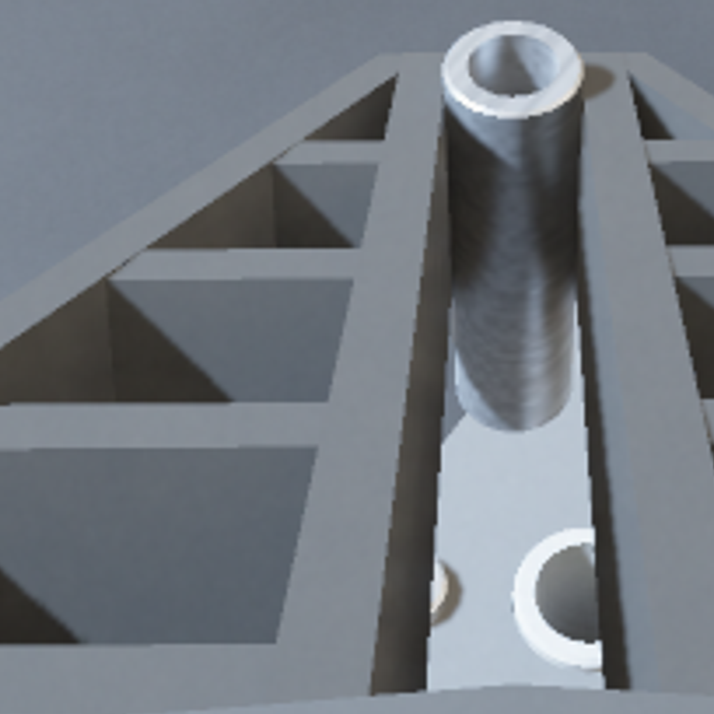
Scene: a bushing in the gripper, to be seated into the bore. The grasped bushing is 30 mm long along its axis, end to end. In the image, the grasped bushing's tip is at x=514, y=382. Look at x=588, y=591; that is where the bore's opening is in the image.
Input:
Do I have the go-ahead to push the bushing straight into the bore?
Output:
No. Shift the bushing 5.7 mm right and 2.8 mm closer to the camera. Then guide it straight in.
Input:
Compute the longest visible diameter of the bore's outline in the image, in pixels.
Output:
108
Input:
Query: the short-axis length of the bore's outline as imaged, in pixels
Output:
99
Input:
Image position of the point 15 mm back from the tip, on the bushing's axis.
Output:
x=513, y=237
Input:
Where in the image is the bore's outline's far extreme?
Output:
x=588, y=543
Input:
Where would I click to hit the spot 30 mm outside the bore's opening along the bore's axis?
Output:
x=601, y=346
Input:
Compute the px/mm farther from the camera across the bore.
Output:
12.2
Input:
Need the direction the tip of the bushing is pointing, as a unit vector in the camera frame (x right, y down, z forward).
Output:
[-0.01, 0.76, 0.65]
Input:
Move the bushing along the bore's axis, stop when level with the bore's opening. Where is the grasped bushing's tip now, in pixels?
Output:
x=514, y=556
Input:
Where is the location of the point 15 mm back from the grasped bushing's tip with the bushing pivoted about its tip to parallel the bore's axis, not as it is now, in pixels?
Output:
x=513, y=237
